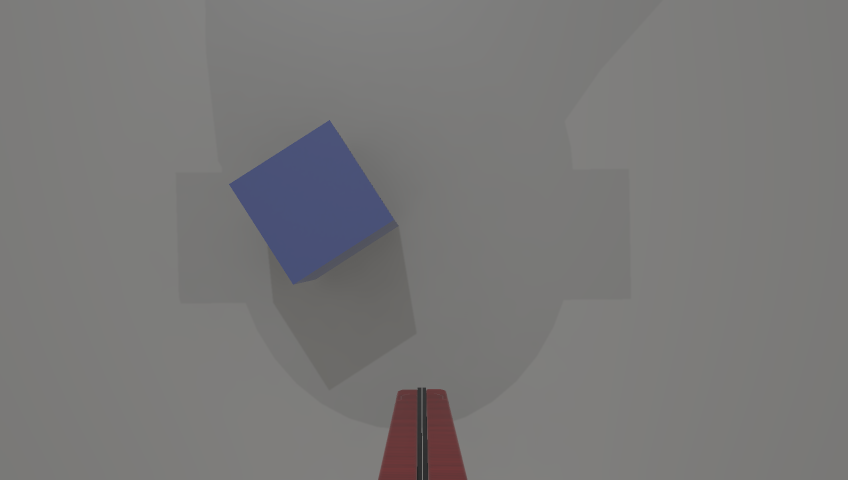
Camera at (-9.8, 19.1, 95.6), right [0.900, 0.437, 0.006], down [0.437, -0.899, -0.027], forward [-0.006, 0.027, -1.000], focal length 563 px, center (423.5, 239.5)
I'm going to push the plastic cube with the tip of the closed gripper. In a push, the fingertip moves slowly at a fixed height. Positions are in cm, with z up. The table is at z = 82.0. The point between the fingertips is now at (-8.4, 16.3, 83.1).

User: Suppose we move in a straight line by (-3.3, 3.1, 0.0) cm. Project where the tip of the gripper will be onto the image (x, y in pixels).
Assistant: (349, 205)

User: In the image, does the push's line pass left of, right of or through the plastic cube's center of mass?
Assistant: Right of it

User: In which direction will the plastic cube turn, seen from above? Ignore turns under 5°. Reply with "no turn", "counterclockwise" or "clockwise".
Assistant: counterclockwise

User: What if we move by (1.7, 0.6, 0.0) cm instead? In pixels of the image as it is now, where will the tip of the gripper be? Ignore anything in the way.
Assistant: (502, 404)
